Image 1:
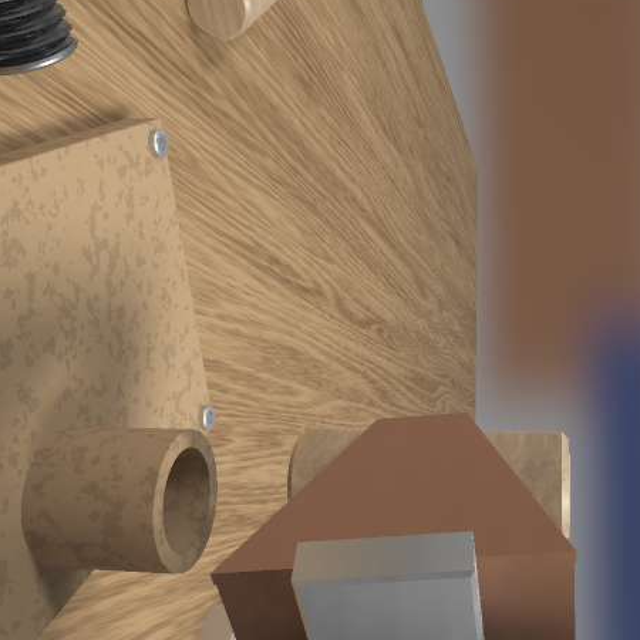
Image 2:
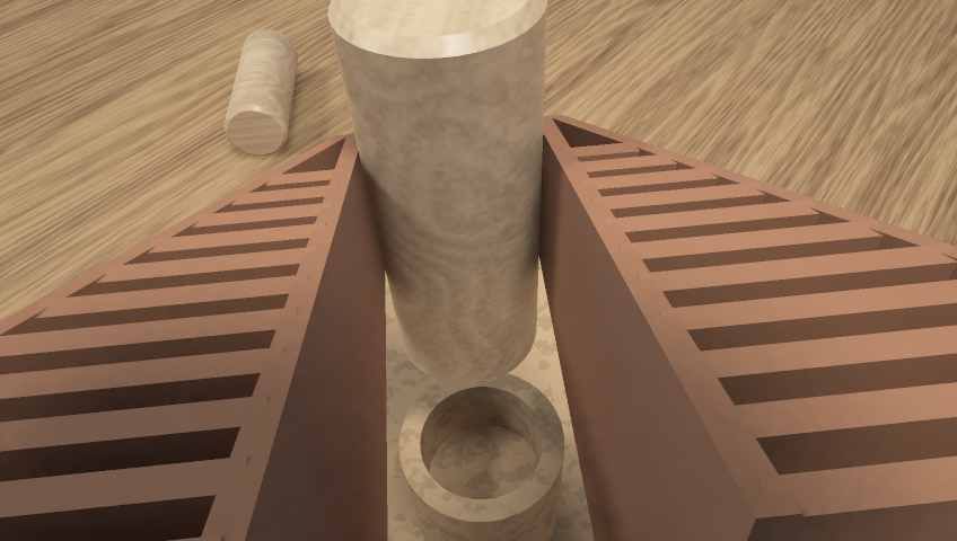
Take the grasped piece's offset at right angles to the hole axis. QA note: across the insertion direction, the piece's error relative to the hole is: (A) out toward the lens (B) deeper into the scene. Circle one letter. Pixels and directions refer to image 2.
B
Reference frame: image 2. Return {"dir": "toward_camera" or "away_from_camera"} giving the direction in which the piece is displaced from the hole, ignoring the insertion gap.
{"dir": "away_from_camera"}
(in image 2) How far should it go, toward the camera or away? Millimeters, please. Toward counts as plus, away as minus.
+6.2 mm
